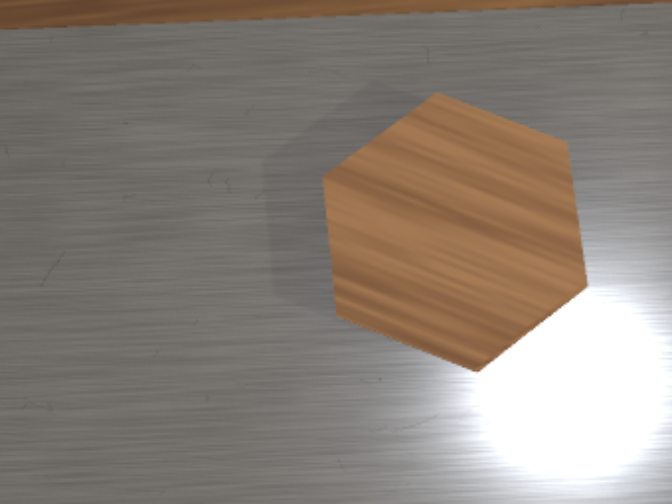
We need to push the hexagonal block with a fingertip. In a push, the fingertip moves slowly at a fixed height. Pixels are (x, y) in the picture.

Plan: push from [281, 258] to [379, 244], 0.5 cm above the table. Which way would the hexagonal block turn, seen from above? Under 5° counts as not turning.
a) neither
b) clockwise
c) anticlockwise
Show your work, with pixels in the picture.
In the picture, it goes mostly right.
The center of mass is at [457, 232].
The push's line passes through the center of mass.
Pushing right, through the center of mass, slides it with almost no turn.
Answer: a
